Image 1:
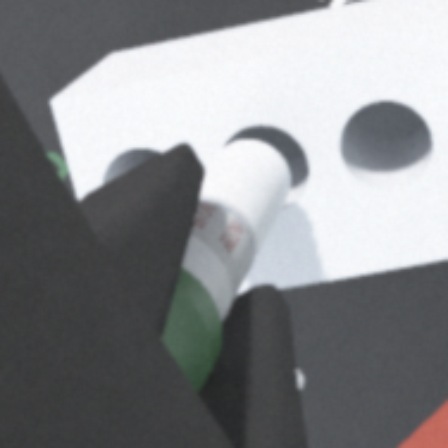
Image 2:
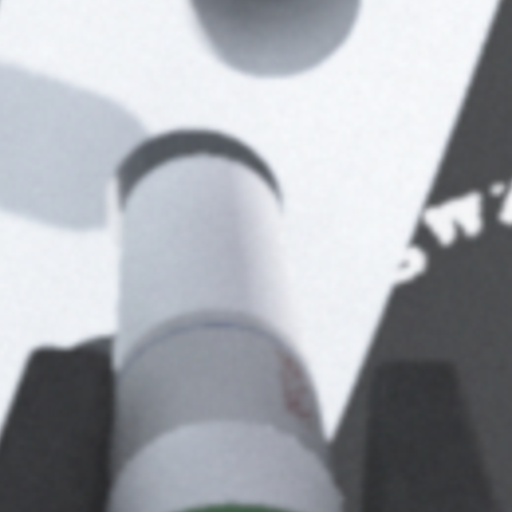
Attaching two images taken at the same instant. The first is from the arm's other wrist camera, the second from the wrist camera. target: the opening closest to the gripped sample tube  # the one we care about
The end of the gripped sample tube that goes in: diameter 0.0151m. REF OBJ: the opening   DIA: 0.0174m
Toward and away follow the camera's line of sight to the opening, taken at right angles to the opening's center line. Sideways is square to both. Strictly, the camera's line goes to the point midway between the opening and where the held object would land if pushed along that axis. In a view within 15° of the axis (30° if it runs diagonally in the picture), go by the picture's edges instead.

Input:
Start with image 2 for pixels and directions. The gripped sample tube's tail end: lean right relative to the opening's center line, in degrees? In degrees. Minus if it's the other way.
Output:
4
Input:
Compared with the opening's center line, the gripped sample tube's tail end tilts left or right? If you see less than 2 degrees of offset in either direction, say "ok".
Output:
right
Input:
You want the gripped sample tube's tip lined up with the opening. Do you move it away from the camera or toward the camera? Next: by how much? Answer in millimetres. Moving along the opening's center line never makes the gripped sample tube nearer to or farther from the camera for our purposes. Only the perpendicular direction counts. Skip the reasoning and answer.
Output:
away, 1.1 mm
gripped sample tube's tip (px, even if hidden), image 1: (250,179)
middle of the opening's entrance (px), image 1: (263,169)
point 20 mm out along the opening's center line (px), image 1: (247,204)
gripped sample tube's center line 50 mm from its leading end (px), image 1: (186,271)
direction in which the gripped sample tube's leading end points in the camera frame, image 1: [0.07, -0.11, 0.99]
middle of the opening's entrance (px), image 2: (194,210)
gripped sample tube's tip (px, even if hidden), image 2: (201,227)
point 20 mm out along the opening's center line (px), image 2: (184,286)
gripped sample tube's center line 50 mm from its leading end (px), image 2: (220,477)
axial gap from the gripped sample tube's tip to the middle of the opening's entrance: 7.4 mm
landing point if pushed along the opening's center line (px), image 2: (204,201)
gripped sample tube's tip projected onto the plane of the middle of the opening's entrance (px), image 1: (256,167)
